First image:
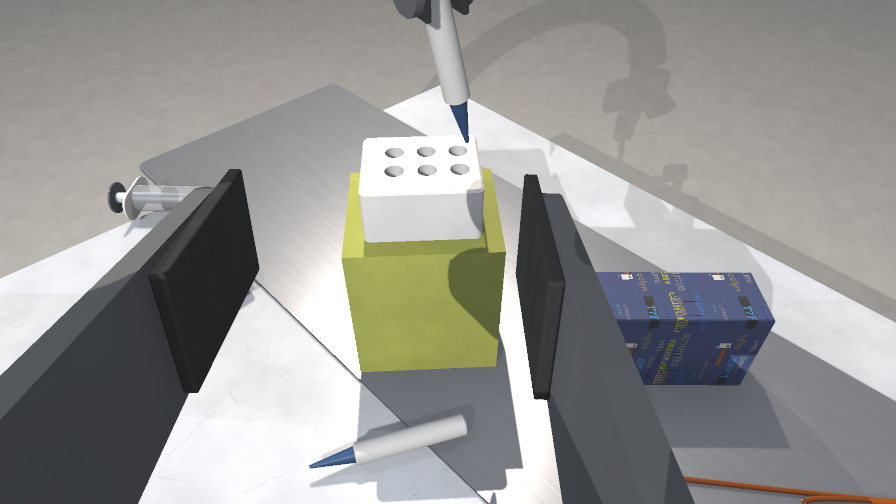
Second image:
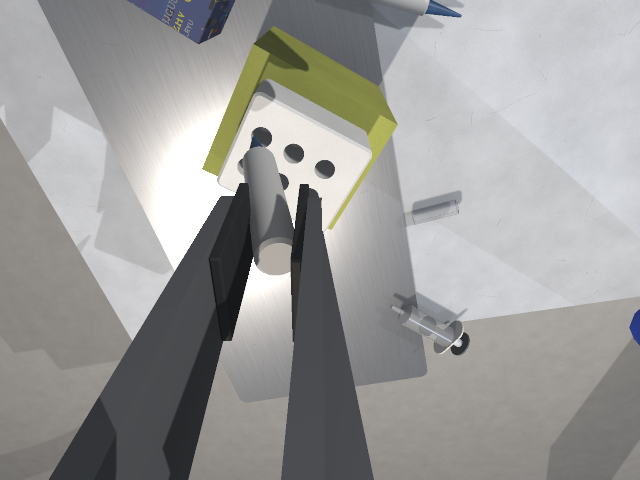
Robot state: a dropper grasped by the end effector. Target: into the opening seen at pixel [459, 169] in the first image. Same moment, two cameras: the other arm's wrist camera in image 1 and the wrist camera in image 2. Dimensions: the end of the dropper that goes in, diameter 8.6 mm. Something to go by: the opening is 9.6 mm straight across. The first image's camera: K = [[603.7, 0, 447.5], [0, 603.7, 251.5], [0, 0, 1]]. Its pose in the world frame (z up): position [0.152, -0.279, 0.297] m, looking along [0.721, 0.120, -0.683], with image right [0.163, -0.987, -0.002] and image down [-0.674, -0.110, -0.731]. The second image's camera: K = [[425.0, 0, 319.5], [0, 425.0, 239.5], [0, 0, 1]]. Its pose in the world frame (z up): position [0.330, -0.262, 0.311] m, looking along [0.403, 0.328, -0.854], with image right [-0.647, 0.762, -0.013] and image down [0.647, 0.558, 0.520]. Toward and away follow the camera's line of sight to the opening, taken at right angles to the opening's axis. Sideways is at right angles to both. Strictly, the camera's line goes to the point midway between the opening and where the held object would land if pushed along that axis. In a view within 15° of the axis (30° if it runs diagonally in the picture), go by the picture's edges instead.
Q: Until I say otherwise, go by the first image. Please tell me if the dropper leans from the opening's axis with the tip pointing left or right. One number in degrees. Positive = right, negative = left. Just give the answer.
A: 12
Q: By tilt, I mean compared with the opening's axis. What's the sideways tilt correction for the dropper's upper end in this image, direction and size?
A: Right, 12°
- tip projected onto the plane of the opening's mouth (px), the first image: (466, 174)
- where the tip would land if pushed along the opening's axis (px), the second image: (260, 124)
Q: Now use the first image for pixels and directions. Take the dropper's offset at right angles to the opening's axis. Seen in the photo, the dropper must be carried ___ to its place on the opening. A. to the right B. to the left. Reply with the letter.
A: B
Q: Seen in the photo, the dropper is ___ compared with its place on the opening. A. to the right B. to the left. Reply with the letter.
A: A
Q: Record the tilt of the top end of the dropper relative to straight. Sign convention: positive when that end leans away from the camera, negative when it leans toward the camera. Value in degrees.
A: -4°
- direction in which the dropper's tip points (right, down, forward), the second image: [-0.19, -0.55, 0.81]
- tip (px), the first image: (467, 141)
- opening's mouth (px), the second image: (261, 137)
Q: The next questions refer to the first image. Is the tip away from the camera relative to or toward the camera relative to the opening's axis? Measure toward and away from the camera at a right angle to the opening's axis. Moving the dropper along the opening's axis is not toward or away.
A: toward
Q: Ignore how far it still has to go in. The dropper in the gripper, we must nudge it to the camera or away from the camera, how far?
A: Away from the camera, 5 mm.
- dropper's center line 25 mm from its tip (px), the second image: (259, 162)
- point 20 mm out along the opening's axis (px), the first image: (460, 133)
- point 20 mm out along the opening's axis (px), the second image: (255, 152)
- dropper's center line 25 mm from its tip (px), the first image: (456, 96)
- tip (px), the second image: (254, 138)
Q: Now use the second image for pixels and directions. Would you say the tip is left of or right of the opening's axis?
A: left
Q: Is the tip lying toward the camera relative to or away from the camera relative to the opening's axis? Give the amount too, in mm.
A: toward, 5 mm
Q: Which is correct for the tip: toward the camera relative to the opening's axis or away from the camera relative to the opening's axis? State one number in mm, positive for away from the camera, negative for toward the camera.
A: -5
